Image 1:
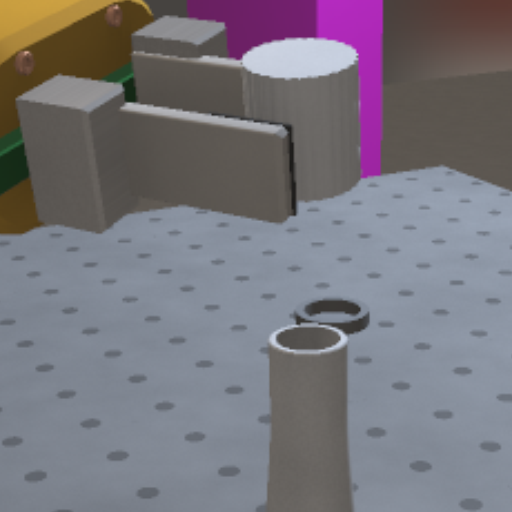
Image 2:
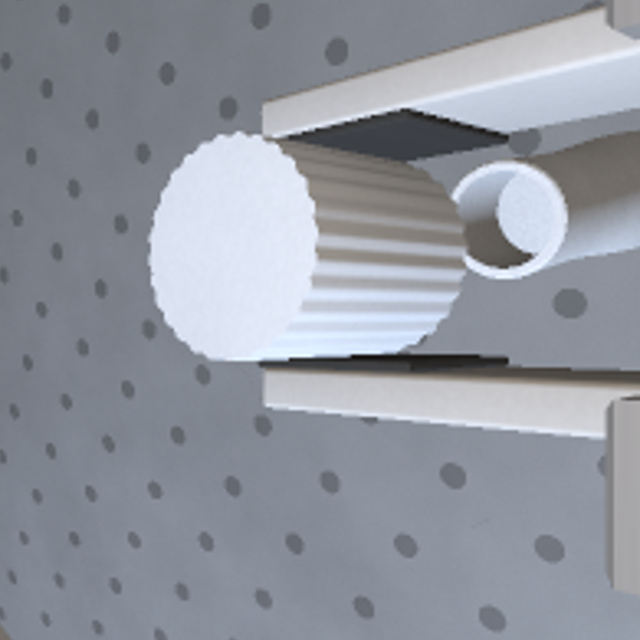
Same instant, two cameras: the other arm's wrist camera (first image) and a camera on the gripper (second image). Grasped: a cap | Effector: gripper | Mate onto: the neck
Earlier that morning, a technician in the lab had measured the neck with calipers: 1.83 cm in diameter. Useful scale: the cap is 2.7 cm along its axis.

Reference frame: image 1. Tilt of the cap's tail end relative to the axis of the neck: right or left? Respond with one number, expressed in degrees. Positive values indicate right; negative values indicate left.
-2

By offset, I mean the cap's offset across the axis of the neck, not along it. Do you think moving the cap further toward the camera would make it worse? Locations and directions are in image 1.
No

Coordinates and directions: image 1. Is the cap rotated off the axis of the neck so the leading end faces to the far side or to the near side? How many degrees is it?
far side, 10 degrees

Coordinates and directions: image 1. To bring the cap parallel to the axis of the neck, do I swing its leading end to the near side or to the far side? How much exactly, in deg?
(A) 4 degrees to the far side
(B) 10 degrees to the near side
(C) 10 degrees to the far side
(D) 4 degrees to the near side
B
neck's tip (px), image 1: (308, 338)
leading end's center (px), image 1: (305, 177)
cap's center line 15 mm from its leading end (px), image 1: (302, 112)
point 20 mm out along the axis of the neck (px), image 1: (306, 255)
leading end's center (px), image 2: (374, 258)
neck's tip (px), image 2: (501, 220)
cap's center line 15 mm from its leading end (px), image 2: (297, 253)
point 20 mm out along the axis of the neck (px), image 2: (438, 235)
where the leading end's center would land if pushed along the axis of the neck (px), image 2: (505, 225)
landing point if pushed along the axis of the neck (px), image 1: (308, 336)
